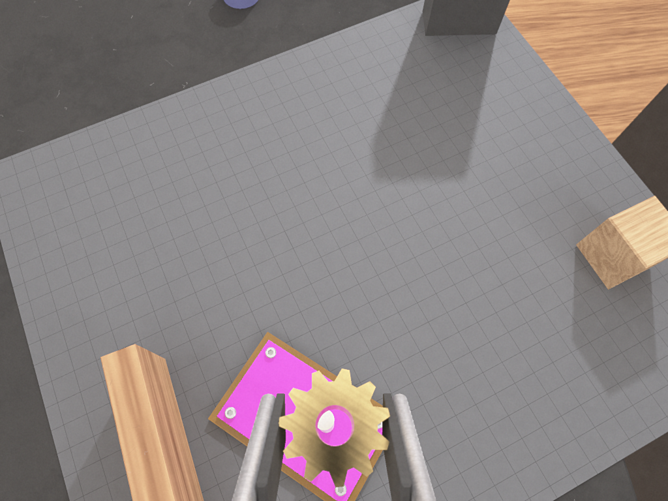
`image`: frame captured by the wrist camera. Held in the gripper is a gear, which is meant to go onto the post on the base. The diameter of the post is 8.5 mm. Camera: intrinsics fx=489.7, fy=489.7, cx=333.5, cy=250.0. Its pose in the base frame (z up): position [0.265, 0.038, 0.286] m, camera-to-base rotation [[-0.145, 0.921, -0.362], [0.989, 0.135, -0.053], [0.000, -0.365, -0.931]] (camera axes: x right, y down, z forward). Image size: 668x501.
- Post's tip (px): (324, 419)
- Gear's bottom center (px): (334, 427)
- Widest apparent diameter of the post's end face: 21 px
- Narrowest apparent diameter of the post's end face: 20 px
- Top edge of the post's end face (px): (324, 409)
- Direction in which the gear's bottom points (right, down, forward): [0.00, 0.37, 0.93]
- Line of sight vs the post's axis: 3°
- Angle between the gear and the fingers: 34°

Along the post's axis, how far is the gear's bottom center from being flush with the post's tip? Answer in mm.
Unclear when looking along the axis: about 72 to 95 mm. A look from the side would help.
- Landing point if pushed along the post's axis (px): (334, 433)
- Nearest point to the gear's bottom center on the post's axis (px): (318, 405)

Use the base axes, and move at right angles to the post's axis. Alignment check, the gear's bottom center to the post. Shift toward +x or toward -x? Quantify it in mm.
5 mm -x

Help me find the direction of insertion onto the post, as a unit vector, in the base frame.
[0.00, 0.00, -1.00]

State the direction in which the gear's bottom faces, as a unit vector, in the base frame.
[0.00, 0.00, -1.00]

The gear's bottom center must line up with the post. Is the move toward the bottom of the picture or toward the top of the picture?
Up
